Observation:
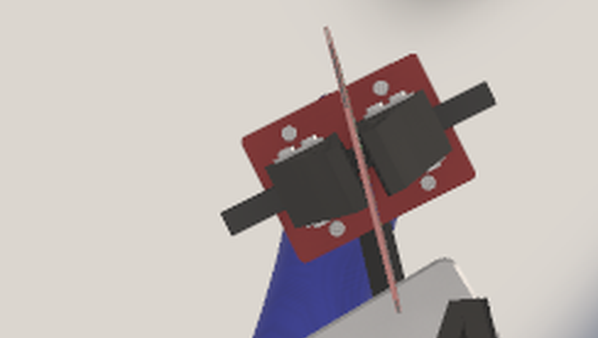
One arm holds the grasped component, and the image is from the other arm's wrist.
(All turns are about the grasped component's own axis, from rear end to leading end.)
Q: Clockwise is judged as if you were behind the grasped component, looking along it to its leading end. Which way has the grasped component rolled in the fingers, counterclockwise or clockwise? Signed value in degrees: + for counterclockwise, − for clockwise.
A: 12
